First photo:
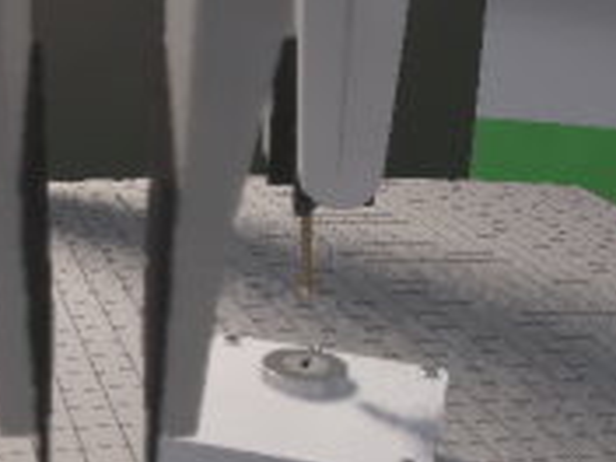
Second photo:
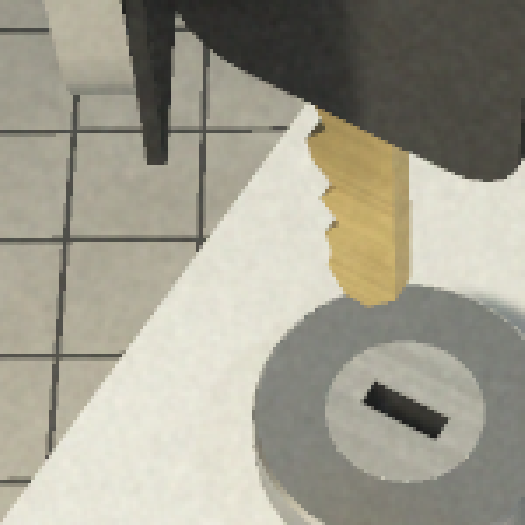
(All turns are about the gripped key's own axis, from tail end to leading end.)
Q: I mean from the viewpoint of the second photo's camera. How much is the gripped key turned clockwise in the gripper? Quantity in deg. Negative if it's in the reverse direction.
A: +31.5
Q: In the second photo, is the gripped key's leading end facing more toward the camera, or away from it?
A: Away
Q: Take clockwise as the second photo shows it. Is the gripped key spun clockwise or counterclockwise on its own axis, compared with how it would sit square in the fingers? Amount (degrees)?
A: 31.5° clockwise
